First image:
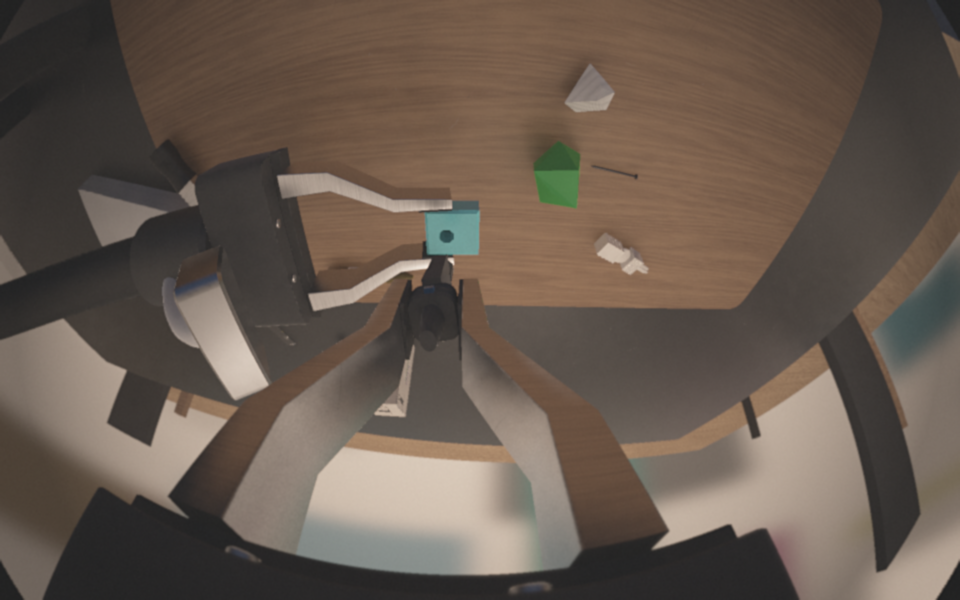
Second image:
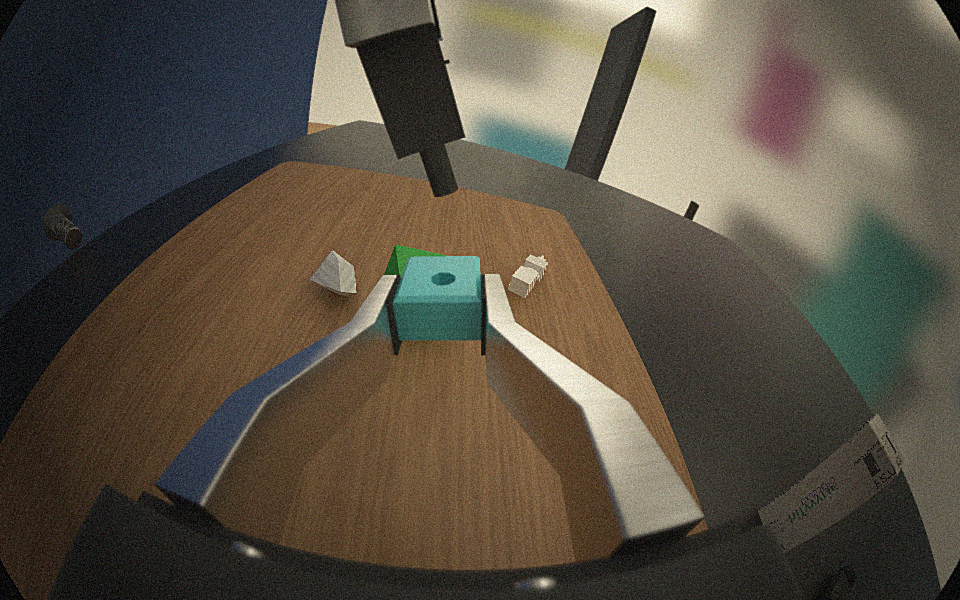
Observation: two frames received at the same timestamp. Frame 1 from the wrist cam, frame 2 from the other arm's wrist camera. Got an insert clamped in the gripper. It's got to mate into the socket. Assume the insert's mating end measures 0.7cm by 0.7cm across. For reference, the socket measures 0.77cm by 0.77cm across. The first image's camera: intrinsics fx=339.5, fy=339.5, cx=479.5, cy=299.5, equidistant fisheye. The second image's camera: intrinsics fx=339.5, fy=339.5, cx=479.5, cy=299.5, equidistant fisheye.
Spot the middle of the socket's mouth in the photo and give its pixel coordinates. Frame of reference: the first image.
x=446, y=236
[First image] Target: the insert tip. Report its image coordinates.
x=445, y=267
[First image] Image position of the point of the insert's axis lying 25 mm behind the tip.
x=441, y=285
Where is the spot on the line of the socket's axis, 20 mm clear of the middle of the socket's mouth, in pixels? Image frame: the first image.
x=444, y=255
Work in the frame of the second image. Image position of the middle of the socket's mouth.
x=443, y=278
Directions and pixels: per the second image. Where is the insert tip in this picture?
x=446, y=192
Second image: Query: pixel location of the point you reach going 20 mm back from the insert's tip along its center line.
x=424, y=125
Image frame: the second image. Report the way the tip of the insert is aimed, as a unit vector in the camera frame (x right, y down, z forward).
[0.26, 0.79, 0.55]
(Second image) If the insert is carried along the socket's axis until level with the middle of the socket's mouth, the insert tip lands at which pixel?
x=449, y=276
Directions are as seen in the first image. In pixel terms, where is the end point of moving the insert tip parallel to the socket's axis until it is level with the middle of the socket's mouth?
x=448, y=239
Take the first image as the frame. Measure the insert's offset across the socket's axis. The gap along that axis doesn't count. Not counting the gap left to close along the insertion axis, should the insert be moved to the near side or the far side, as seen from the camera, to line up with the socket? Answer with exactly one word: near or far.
near
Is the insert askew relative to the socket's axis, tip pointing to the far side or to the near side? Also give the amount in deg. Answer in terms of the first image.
Far side, 15 deg
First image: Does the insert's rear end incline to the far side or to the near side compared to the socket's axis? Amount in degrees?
Near side, 15 deg
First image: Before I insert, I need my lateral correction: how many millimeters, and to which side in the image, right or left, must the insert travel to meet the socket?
1 mm, left
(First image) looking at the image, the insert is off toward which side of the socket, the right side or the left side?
the right side
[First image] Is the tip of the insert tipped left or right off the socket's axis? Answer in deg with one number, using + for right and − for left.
2
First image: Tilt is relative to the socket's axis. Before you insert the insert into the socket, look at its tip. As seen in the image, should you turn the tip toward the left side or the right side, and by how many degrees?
The left side, 2 degrees
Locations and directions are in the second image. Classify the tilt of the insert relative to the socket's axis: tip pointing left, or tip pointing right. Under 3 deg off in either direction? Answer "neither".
Right
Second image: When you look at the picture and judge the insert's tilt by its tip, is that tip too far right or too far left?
The tip is too far right.
